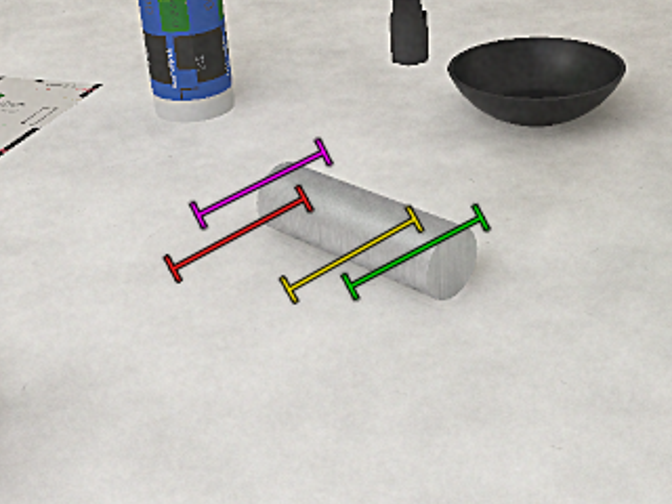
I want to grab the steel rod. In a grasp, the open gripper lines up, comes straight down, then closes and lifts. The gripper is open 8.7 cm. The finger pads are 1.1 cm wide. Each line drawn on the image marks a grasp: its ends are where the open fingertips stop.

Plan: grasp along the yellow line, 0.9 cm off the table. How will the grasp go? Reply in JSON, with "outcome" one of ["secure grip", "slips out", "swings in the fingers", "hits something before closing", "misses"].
{"outcome": "secure grip"}
